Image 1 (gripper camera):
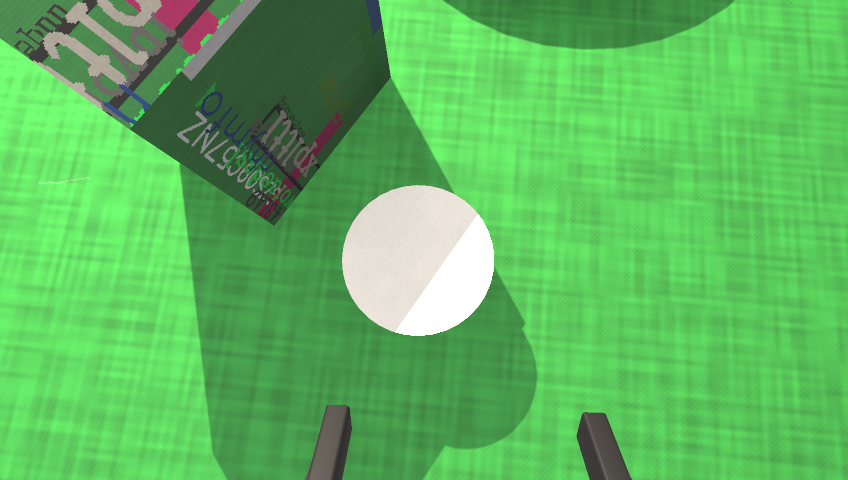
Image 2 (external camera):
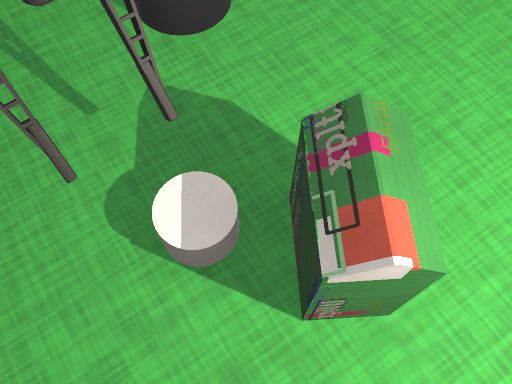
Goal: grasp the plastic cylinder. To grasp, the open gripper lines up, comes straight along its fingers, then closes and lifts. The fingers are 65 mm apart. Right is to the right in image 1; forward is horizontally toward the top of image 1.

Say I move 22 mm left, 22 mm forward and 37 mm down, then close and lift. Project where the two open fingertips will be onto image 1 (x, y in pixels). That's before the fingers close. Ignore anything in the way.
(311, 337) and (484, 341)

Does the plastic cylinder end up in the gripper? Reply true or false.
false

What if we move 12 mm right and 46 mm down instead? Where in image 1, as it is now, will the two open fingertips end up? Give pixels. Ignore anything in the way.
(402, 395) and (572, 400)

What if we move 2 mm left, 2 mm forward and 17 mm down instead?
(355, 402) and (556, 407)
